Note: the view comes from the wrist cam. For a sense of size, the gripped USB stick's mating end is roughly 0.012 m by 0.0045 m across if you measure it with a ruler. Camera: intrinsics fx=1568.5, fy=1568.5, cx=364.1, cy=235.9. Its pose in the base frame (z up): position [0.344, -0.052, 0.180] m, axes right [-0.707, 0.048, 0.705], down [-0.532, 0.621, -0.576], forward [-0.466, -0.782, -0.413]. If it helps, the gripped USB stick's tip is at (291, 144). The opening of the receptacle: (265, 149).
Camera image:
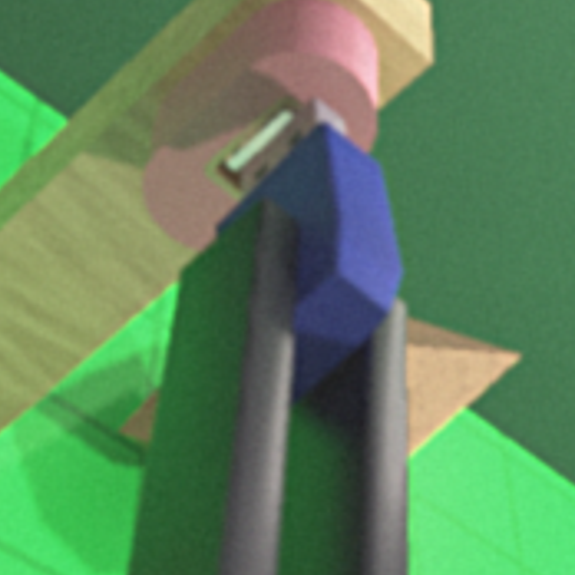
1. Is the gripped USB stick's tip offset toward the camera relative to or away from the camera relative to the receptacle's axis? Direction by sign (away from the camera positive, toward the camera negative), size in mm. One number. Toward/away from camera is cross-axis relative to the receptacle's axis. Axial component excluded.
-2.3
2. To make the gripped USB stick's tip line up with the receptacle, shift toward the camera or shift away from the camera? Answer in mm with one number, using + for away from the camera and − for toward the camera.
2.3
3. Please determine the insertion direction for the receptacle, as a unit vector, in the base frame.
[-0.08, -1.00, 0.00]
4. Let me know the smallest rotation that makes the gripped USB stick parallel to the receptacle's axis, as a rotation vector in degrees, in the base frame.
[-8, 1, 1]
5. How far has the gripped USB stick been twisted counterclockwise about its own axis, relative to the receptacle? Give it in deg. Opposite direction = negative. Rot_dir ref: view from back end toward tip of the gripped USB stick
0.6
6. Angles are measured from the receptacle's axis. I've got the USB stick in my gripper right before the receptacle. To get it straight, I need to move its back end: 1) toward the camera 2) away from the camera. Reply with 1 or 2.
2
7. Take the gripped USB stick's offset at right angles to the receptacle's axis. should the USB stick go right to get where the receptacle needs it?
no
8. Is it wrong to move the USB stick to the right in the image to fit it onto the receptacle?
Yes
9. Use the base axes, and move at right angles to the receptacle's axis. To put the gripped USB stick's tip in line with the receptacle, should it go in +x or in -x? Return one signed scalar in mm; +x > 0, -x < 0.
0.8
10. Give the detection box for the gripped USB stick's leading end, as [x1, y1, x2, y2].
[239, 94, 344, 193]
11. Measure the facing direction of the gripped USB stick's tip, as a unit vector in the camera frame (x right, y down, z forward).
[-0.08, -0.49, 0.87]
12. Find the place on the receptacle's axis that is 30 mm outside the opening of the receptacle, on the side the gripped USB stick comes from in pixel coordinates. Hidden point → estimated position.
(246, 317)
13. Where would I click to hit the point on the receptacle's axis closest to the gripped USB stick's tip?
(264, 160)
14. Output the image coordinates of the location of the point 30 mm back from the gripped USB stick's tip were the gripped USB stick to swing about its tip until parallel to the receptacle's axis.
(276, 315)
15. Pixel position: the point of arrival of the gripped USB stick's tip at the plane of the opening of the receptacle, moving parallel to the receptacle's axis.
(292, 134)
